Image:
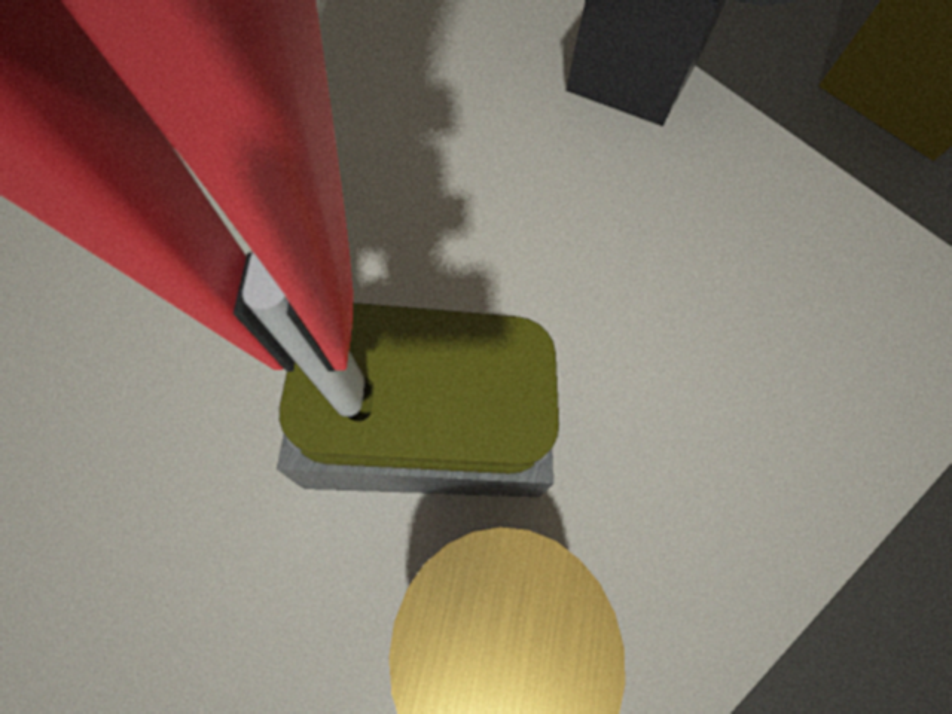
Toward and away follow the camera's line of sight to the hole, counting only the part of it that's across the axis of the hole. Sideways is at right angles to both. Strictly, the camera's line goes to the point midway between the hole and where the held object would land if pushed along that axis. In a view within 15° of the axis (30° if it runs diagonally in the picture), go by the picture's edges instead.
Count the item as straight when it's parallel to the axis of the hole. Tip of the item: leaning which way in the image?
Right
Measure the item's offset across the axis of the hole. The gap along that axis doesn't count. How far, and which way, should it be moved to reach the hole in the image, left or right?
2.4 mm right
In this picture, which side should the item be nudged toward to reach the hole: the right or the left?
It should be nudged toward the right.
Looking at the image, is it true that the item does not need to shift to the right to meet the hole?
No
